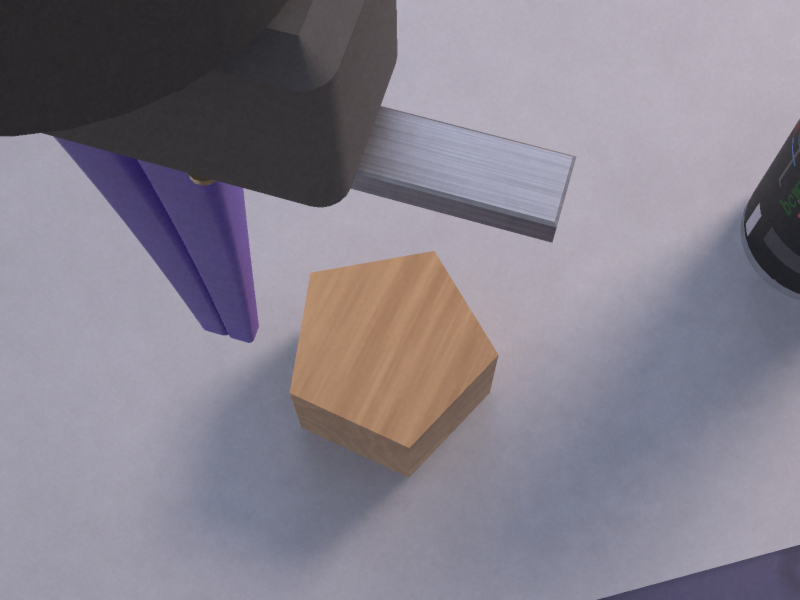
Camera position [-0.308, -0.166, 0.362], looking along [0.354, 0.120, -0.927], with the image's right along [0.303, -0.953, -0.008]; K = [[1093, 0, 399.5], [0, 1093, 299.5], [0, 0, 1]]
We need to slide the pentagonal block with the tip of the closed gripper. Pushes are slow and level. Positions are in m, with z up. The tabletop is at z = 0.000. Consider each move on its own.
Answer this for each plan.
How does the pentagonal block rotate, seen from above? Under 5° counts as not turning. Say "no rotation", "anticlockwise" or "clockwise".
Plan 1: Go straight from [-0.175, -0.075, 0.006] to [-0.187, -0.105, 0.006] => no rotation
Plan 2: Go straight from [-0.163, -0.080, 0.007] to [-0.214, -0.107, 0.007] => anticlockwise
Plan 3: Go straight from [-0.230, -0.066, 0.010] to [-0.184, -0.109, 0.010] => clockwise
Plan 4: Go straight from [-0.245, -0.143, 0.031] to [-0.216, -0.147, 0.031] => anticlockwise
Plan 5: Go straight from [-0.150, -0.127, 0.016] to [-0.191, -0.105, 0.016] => anticlockwise
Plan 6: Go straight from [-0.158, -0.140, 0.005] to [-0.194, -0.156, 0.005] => clockwise
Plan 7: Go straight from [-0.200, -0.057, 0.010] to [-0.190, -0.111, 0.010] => clockwise
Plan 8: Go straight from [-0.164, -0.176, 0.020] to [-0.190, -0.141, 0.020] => no rotation
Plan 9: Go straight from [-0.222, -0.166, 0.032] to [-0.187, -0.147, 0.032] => anticlockwise
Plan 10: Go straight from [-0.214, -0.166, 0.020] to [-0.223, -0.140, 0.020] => clockwise
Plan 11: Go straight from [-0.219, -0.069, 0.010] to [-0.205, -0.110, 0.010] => no rotation
